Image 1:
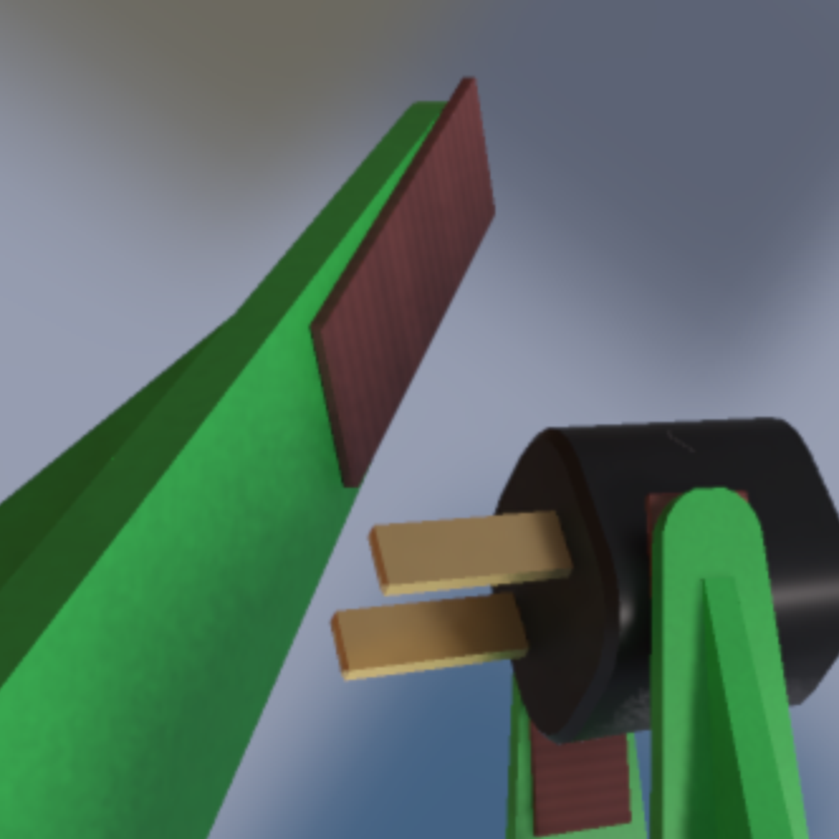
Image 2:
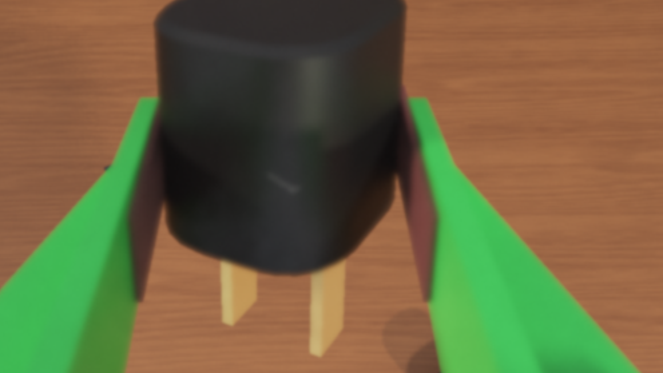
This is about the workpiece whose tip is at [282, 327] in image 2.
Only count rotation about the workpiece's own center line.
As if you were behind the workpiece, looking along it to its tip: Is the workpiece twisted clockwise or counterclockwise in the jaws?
clockwise
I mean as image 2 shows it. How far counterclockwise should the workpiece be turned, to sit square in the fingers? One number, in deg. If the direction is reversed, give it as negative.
28
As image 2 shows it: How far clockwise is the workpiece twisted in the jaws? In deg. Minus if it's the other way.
28
